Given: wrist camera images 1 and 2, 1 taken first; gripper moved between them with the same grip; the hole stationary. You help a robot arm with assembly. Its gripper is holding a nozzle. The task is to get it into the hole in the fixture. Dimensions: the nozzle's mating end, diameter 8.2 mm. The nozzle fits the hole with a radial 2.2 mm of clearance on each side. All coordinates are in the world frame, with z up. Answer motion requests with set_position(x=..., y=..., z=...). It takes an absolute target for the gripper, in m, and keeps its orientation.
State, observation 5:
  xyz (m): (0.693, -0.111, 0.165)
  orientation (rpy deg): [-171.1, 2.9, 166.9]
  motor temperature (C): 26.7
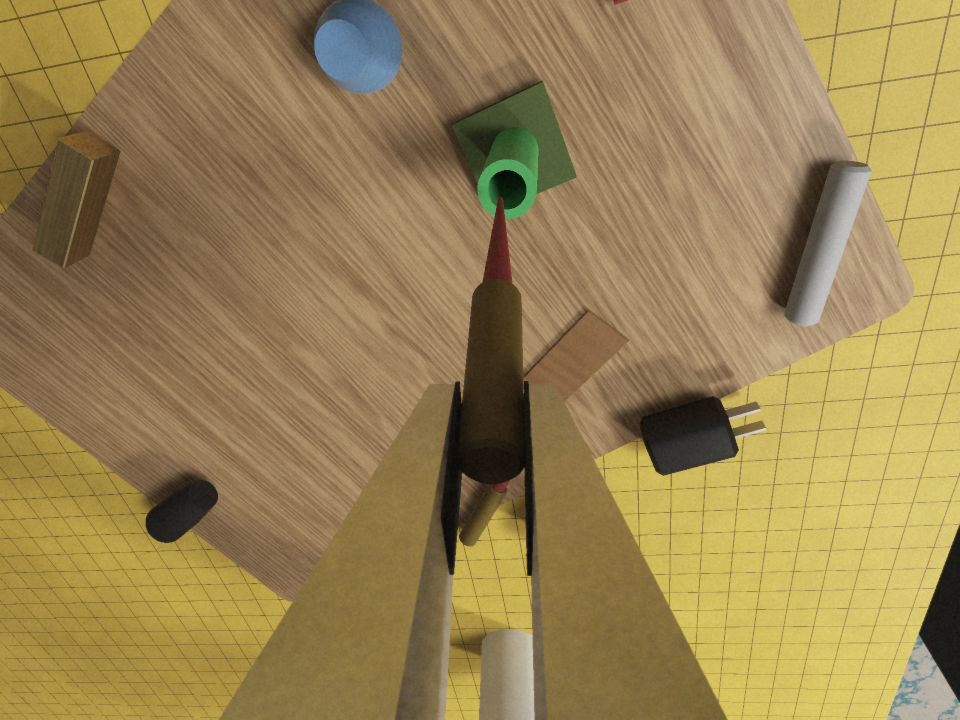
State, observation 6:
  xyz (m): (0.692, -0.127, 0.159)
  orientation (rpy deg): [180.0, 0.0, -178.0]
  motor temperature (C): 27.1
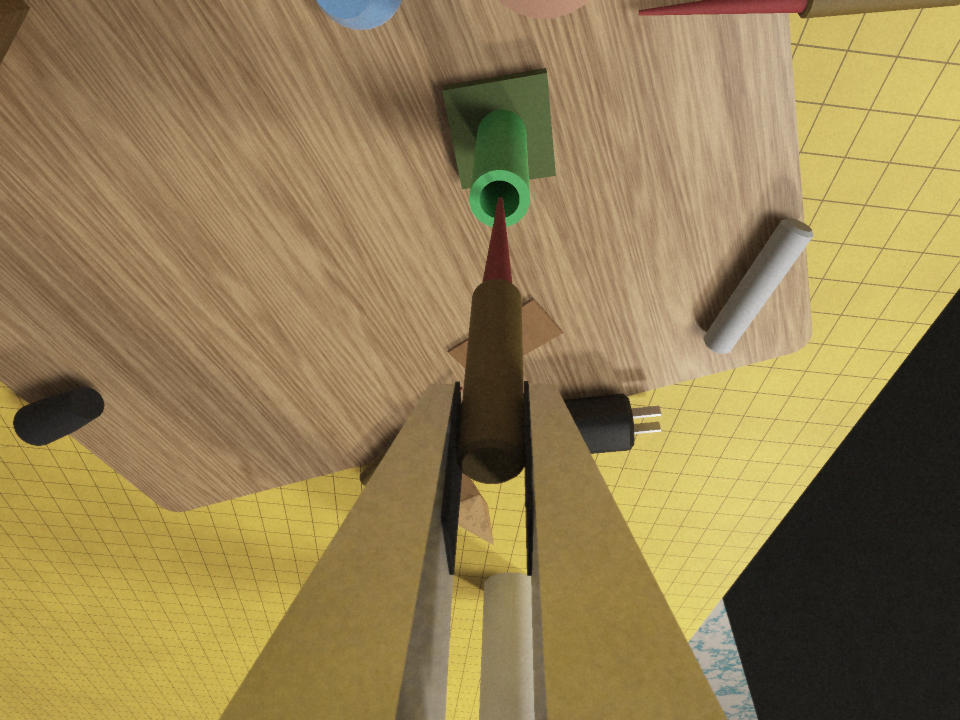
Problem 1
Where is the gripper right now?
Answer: (0.692, -0.127, 0.159)
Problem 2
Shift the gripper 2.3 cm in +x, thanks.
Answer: set_position(x=0.715, y=-0.127, z=0.159)
